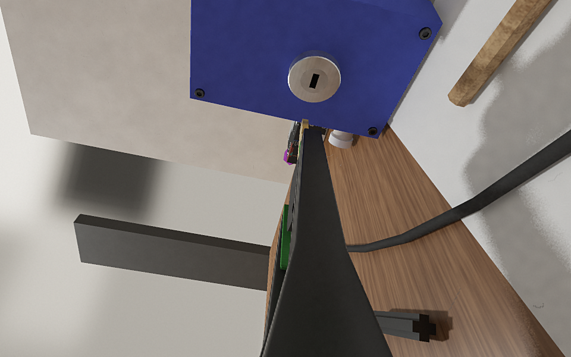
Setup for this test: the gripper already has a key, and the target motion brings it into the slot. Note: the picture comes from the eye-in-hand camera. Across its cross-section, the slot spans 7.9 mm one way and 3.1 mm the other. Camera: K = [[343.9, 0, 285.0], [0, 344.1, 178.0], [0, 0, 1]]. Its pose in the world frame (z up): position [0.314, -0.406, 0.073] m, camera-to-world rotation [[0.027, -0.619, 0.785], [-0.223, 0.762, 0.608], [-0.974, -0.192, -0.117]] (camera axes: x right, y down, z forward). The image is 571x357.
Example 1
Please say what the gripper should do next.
Tilt the key's tail end 8 deg towards the camera, pivoting on its tip. Roll it 3 deg clockwise, as seen from its tail end. Move the key 3.7 mm right and 2.5 mm towards the camera. Then slide it straight in.

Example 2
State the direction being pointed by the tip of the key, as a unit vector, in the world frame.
[0.95, -0.30, 0.00]

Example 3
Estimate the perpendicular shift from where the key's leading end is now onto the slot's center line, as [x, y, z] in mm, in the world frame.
[-0.6, -3.3, -3.0]
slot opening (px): [314, 81]
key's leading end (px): [304, 120]
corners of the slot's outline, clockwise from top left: [313, 73], [319, 74], [315, 88], [308, 87]

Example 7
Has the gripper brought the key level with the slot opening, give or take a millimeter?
no
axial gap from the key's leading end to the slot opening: 27.6 mm
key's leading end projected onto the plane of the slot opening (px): [306, 85]
